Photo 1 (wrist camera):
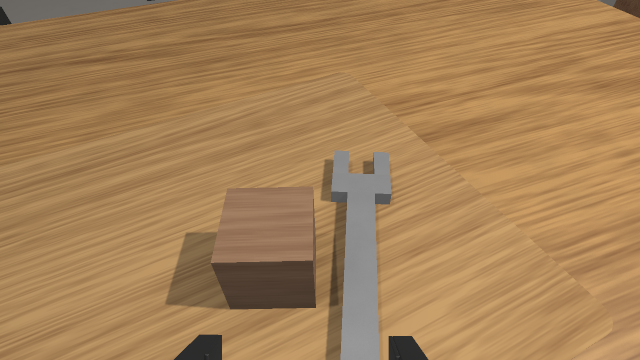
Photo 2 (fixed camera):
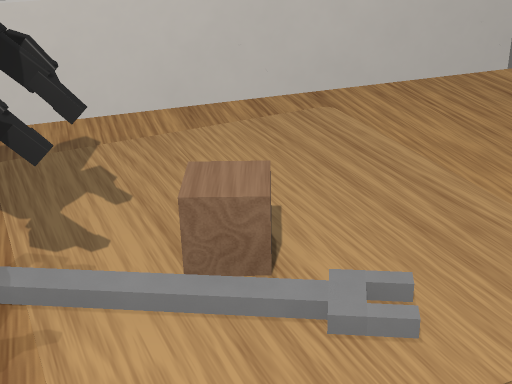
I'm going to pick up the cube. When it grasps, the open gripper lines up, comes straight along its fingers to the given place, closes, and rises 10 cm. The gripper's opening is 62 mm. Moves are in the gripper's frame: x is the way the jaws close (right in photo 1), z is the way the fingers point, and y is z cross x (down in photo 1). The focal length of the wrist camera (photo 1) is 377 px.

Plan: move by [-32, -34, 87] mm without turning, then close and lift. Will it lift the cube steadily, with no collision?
No.

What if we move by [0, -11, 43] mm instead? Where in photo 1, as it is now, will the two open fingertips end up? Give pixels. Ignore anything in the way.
[247, 288] and [374, 289]
